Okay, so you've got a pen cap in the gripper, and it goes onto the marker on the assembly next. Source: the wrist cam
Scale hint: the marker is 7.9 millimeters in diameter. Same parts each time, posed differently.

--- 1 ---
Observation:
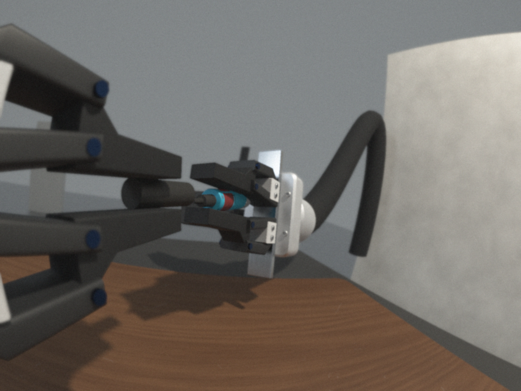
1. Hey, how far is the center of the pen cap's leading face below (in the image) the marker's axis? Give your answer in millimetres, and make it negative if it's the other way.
-3.6
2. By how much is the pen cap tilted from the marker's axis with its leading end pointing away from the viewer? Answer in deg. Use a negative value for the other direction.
-2
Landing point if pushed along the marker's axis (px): [197, 194]

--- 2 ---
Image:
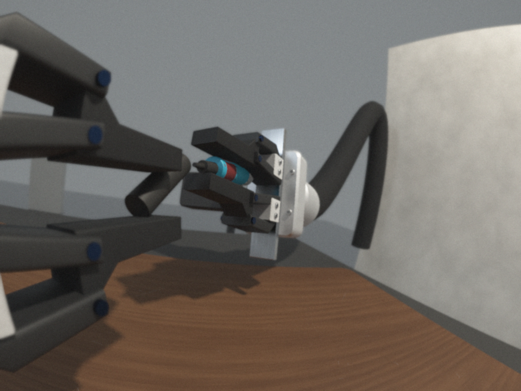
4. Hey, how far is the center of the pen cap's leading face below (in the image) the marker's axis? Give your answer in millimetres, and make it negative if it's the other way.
0.7
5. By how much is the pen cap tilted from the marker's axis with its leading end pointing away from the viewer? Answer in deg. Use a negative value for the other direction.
9
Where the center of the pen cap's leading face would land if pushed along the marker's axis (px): [189, 165]

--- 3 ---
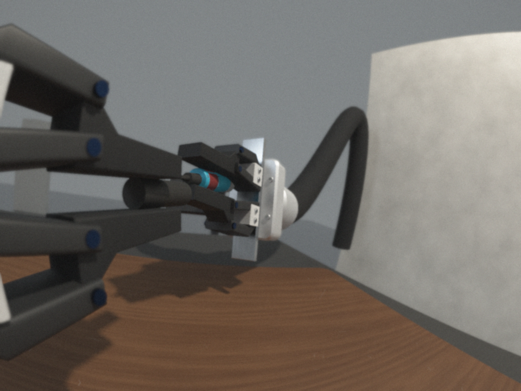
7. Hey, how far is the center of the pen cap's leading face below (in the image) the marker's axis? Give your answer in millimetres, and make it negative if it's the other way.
8.6
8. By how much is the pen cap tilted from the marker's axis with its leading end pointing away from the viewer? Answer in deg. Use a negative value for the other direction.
0
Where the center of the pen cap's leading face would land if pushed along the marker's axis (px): [195, 194]

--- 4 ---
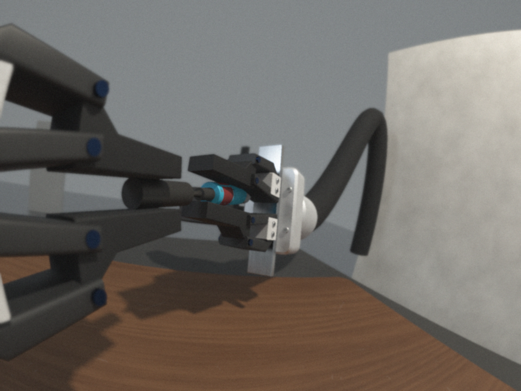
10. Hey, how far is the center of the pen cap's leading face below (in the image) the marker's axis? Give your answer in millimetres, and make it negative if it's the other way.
0.0
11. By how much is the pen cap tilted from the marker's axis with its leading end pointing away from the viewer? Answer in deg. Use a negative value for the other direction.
0
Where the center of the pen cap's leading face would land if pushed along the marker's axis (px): [190, 193]

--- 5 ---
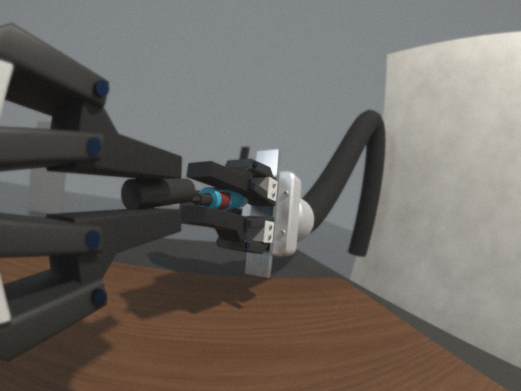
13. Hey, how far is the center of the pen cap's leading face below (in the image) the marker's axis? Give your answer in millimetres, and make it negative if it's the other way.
-4.7
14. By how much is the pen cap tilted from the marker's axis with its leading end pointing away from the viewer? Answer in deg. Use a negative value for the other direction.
-3
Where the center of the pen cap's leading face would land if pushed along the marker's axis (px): [196, 190]

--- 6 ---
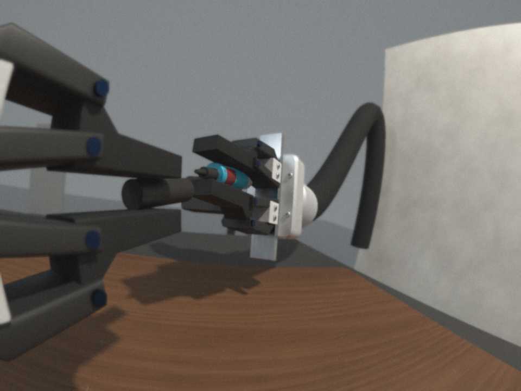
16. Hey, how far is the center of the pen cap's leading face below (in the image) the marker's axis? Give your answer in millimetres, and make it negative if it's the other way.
10.0
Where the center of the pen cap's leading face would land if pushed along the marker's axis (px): [196, 190]

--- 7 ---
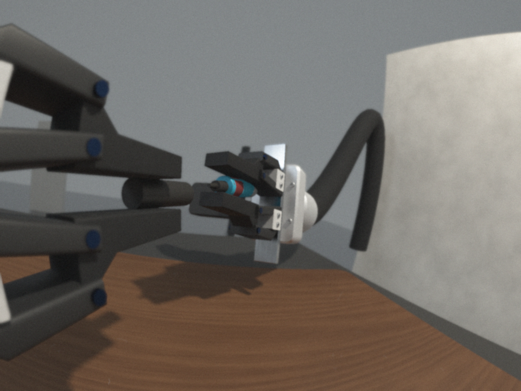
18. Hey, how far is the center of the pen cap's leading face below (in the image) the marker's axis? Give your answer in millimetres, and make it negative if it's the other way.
5.1
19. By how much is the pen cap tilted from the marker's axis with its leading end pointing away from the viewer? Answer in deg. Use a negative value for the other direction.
0
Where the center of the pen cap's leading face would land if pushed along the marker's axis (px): [209, 194]
